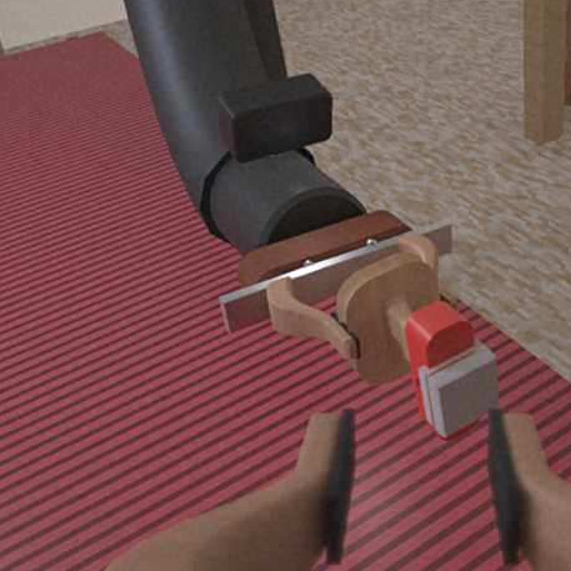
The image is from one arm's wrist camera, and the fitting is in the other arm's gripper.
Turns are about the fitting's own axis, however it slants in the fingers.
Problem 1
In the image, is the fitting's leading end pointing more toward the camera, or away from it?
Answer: toward

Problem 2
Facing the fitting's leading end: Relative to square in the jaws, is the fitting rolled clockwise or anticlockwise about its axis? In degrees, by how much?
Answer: anticlockwise, 5°
